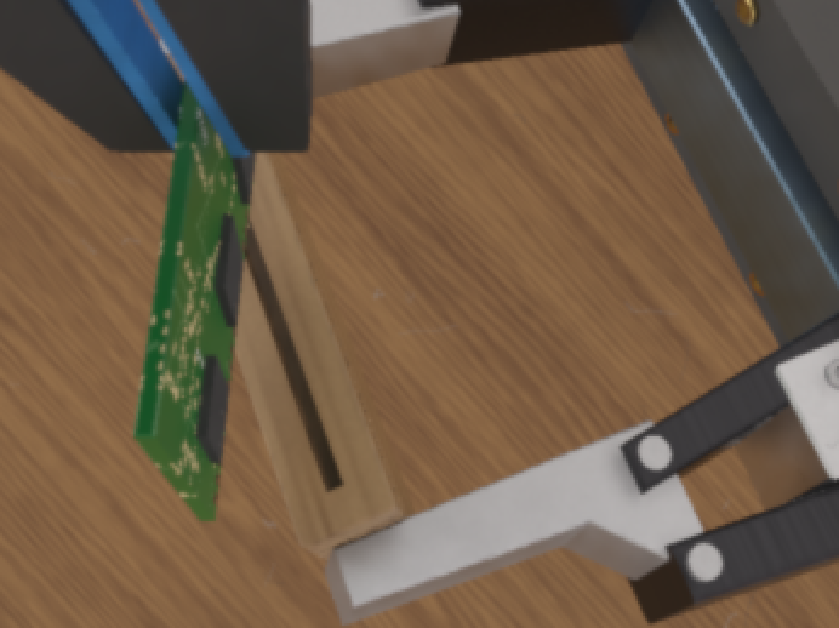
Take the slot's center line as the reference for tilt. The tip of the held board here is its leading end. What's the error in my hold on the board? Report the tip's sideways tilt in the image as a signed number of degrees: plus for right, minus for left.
-8°
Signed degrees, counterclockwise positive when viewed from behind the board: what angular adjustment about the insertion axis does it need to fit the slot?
+24
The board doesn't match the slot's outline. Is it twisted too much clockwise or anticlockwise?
clockwise
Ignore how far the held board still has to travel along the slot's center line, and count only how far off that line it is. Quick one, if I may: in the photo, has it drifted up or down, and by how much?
Down, 3.3 mm
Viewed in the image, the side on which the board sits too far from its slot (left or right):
Right
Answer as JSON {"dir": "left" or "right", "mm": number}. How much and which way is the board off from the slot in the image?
{"dir": "right", "mm": 1.5}
